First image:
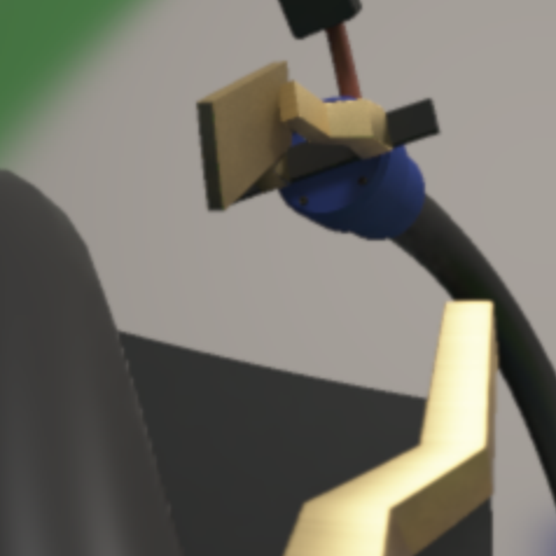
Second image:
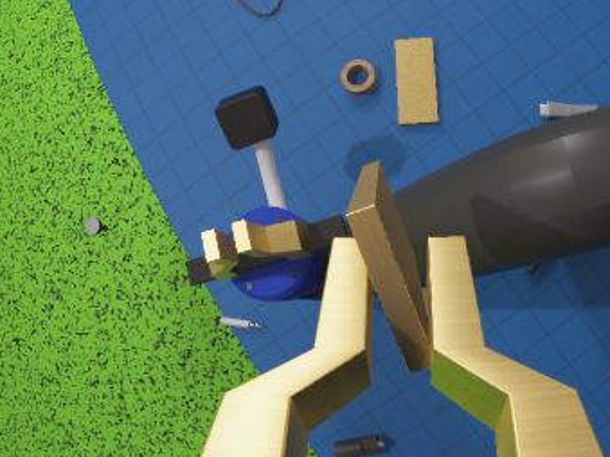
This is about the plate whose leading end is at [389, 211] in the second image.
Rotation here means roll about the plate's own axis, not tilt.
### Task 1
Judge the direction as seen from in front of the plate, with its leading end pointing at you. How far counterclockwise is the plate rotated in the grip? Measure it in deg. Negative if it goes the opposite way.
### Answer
-19
